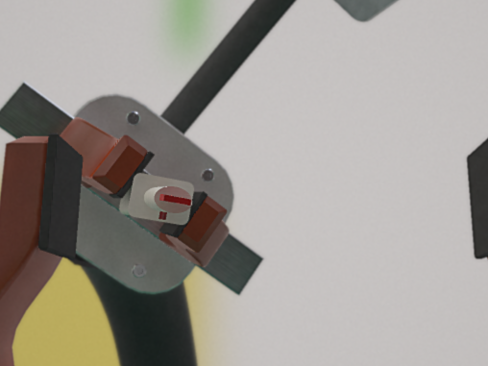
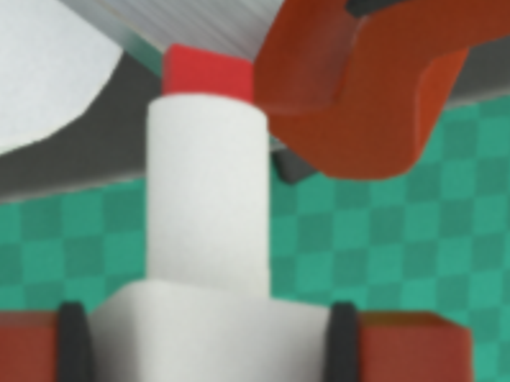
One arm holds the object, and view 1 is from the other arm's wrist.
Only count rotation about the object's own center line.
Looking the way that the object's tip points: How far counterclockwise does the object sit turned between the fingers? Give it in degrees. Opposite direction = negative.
-26

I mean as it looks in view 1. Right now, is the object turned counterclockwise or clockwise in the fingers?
counterclockwise

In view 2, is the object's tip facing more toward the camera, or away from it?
away

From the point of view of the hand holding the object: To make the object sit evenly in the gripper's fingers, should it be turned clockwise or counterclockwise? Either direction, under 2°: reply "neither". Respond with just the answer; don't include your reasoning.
counterclockwise

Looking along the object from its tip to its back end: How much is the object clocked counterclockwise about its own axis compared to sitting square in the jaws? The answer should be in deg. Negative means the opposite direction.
26
